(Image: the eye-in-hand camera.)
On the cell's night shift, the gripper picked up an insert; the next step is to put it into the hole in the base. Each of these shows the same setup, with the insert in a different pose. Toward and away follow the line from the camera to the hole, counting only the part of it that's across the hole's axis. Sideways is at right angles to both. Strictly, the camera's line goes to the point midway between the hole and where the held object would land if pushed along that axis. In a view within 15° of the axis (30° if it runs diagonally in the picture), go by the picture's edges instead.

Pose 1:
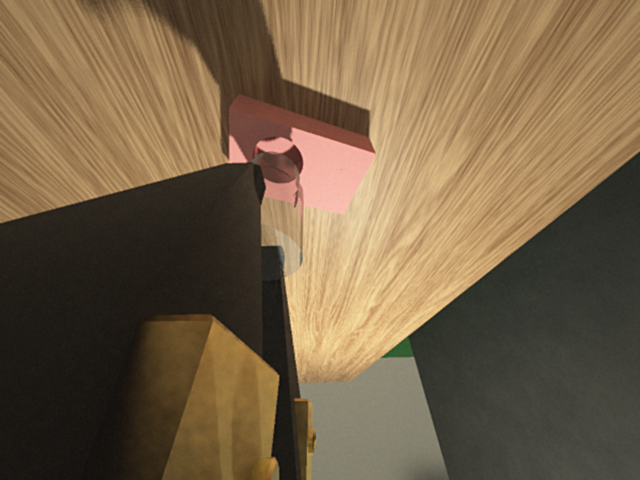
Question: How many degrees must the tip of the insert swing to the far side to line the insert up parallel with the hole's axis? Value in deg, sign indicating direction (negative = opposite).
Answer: -9
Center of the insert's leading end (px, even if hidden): [274, 177]

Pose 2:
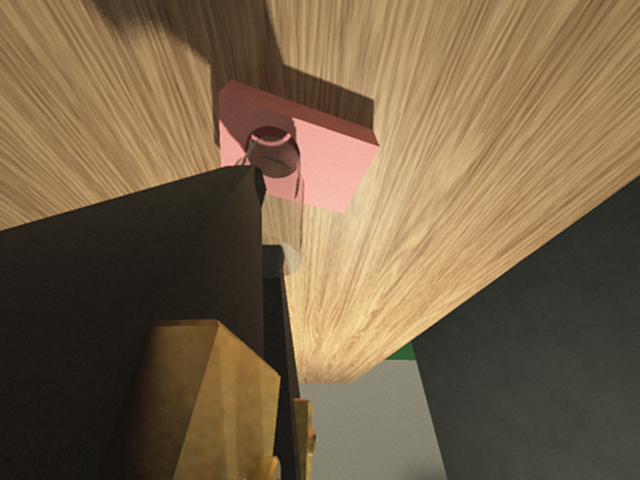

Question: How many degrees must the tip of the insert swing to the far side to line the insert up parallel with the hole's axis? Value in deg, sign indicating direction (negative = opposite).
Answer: 0
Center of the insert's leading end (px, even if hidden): [274, 162]

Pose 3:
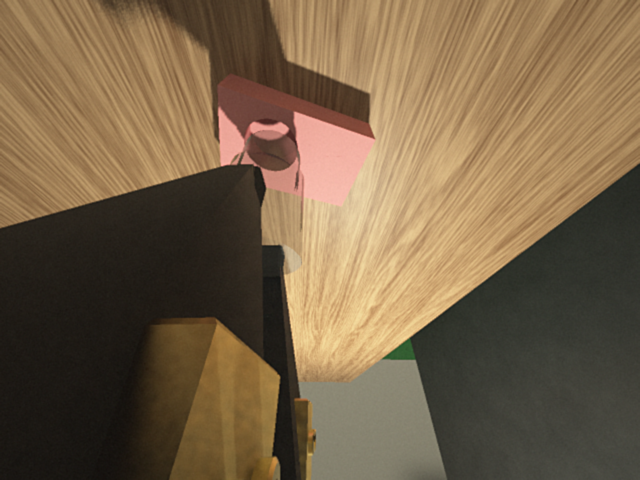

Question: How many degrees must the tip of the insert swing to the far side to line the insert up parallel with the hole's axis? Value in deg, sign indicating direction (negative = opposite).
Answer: 3
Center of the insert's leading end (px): [273, 156]

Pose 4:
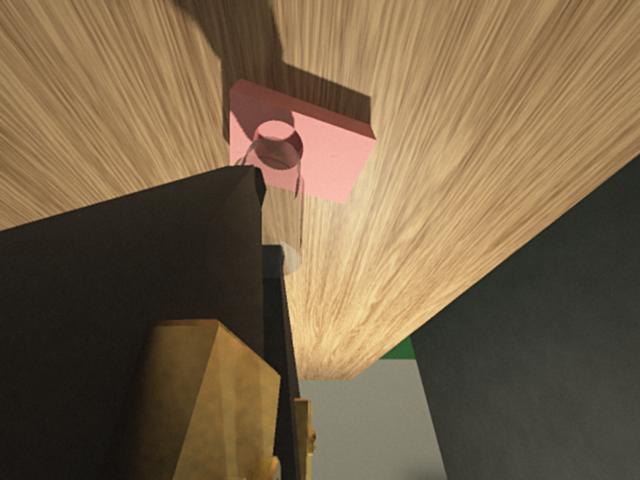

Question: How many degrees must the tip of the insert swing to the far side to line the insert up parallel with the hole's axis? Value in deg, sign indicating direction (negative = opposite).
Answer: 0
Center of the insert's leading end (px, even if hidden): [274, 162]

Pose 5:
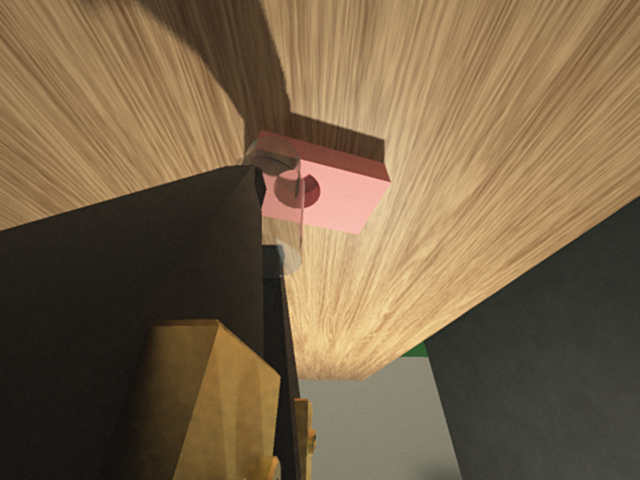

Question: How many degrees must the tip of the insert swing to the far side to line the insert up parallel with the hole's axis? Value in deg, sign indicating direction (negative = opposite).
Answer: -1
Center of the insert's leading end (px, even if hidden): [274, 162]

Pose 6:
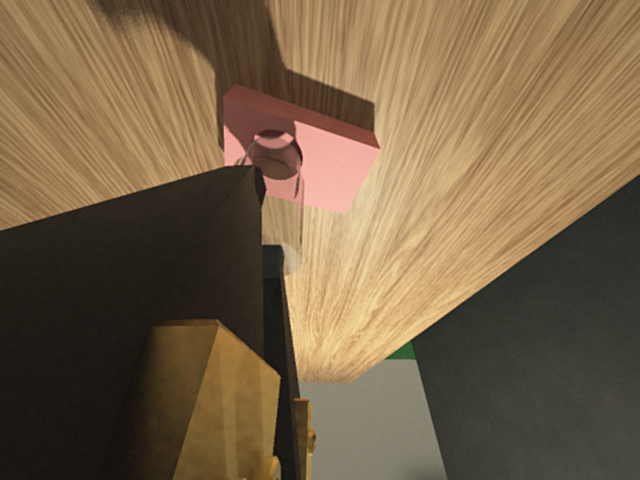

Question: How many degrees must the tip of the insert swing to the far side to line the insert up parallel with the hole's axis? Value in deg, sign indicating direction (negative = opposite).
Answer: 0
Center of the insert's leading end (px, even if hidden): [274, 162]

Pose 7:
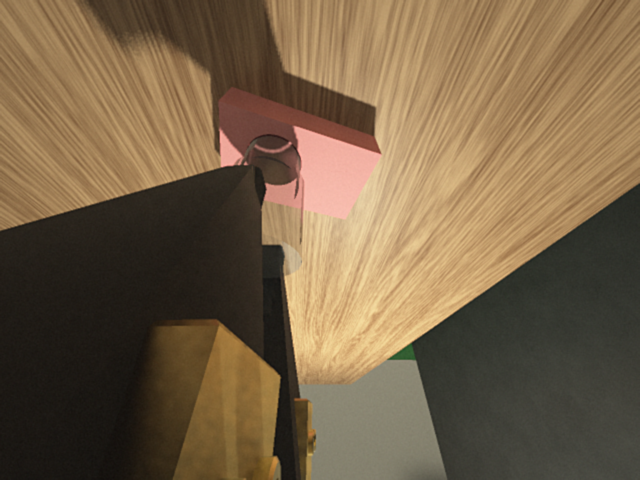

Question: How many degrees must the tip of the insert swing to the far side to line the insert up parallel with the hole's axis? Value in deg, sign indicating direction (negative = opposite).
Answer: 0
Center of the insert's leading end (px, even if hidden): [274, 162]

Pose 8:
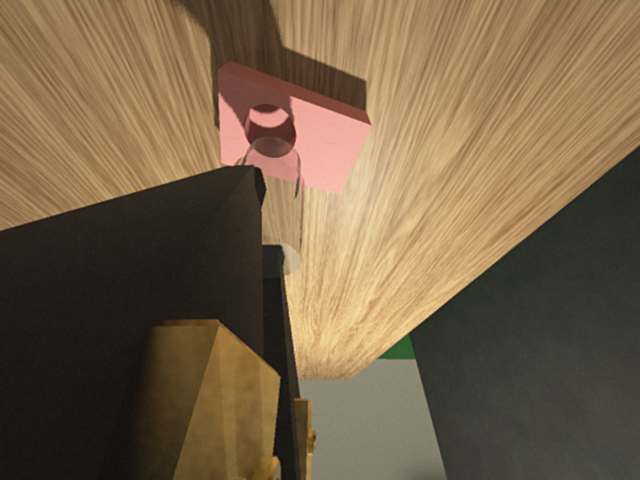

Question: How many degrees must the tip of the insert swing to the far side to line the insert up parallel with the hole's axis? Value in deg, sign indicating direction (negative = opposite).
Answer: 0
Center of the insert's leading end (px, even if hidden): [274, 162]
